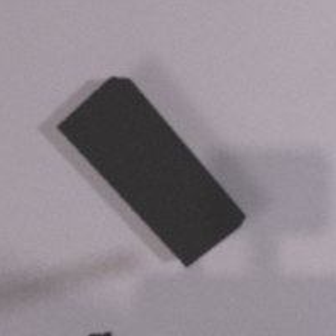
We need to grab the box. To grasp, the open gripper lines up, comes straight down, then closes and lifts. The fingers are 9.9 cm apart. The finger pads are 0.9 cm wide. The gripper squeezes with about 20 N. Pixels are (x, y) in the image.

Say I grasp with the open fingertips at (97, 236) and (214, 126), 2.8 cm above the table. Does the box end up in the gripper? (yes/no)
no
